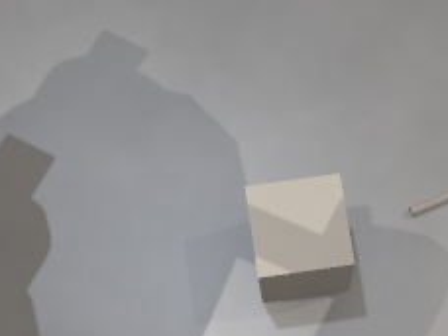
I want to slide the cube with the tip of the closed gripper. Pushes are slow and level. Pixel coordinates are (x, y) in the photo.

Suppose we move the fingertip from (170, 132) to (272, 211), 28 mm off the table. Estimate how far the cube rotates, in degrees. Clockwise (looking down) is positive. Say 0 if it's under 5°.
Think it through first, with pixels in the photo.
In the photo, it goes mostly right.
The center of mass is at (299, 240). Projected to the push's height, it's at (299, 230).
The push's line passes through the center of mass.
Pushing right, through the center of mass, slides it with almost no turn.
Answer: 0
